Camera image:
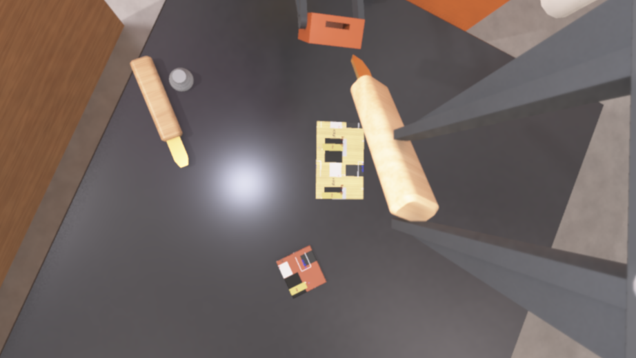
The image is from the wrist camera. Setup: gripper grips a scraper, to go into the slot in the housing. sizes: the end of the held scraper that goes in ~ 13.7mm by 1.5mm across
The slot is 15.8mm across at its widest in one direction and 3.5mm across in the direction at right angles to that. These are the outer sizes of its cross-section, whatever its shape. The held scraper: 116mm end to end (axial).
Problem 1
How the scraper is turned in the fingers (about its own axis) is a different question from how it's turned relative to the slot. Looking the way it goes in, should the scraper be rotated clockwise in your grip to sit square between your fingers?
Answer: No

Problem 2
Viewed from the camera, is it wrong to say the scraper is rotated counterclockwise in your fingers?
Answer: Yes

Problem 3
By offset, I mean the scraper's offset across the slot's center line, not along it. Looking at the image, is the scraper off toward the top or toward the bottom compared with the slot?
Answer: It's off toward the bottom of the image.

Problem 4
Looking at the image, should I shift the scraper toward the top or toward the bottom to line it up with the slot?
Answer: Shift it toward the top of the image.

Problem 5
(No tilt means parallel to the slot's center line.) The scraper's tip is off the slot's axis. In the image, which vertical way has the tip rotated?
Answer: Up

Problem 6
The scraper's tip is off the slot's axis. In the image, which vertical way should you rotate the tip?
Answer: Down

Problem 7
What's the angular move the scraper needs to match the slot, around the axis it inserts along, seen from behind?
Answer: 27 degrees counterclockwise

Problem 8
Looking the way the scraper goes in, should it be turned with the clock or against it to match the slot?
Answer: Against it

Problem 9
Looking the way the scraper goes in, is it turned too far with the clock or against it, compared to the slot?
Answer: With it

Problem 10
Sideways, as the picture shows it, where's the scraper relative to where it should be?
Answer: Too far right

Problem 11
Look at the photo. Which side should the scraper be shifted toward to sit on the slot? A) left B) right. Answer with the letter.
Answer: A

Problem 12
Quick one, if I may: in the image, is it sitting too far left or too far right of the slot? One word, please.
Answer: right
